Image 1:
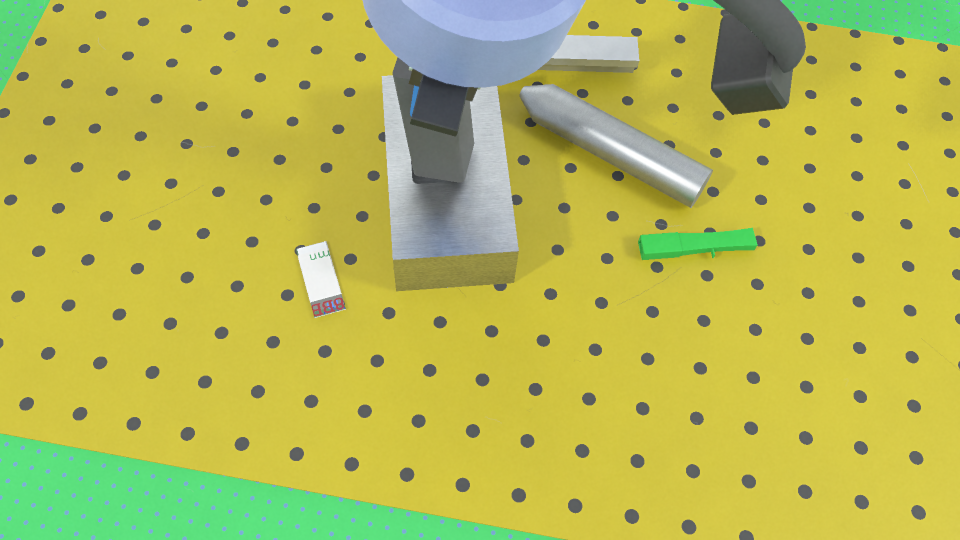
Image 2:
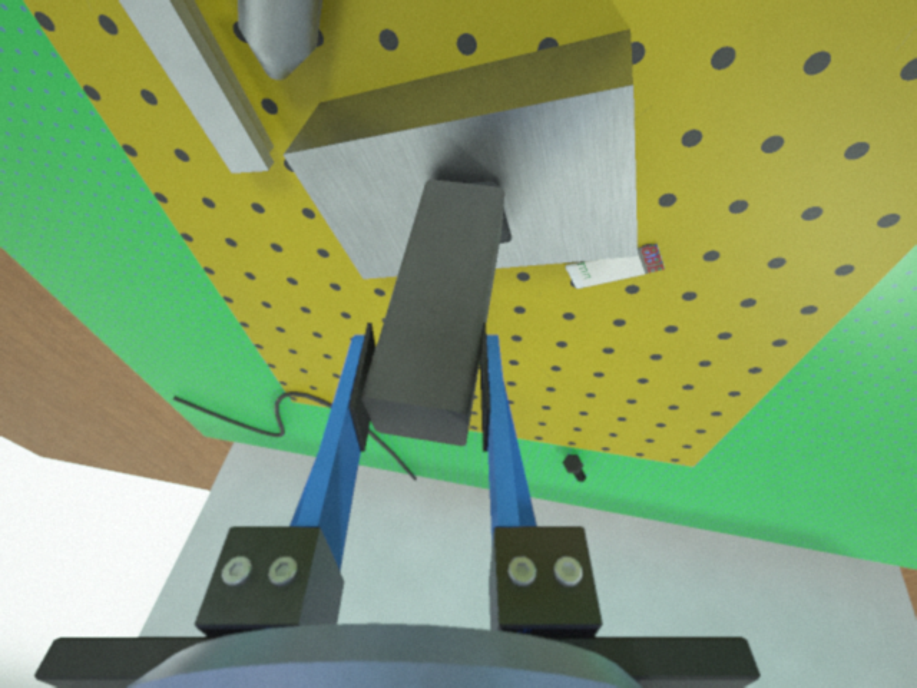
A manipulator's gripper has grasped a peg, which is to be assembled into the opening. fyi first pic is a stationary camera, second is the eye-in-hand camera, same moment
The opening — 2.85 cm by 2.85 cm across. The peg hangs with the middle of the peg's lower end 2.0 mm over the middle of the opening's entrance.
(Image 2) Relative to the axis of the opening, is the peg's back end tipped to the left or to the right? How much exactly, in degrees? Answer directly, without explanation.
2.1° right

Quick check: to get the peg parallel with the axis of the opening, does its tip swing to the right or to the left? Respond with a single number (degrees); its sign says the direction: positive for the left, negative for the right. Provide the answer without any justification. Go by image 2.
-2.1
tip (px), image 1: [444, 157]

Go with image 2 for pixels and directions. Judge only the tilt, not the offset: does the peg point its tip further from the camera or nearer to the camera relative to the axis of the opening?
nearer

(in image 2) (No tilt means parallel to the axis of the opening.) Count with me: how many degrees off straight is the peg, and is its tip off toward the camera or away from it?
4.7 degrees, toward the camera.
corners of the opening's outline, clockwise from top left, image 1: [409, 140], [461, 136], [466, 180], [412, 184]
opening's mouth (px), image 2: [468, 217]
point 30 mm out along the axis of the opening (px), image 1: [437, 126]
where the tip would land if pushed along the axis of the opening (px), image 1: [444, 159]
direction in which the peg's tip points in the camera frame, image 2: [0.16, -0.85, 0.51]

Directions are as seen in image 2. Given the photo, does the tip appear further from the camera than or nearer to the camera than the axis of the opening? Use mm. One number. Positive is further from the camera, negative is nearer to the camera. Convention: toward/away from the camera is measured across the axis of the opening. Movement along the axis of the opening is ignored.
-3.1
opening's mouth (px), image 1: [437, 160]

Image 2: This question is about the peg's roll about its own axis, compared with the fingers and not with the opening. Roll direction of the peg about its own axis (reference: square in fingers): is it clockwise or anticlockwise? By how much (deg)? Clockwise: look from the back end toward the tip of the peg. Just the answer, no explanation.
0.2° anticlockwise

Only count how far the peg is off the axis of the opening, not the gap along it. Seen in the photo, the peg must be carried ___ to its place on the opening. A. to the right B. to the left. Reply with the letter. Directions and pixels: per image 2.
A

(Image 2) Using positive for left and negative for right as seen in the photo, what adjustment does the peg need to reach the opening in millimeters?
-1.8 mm
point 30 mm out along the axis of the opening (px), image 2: [452, 275]
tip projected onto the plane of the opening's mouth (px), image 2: [465, 209]
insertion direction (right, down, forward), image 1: [-0.03, 0.46, 0.89]
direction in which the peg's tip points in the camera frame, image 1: [0.06, 0.46, 0.89]
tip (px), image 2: [464, 213]
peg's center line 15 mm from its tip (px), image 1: [441, 141]

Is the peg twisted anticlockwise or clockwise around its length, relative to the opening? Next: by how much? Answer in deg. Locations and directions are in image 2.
17.9° clockwise

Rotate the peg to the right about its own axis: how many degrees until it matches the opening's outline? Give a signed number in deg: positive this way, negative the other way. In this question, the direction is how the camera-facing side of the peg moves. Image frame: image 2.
-17.9

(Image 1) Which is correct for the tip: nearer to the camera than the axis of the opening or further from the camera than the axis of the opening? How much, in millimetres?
0.3 mm further
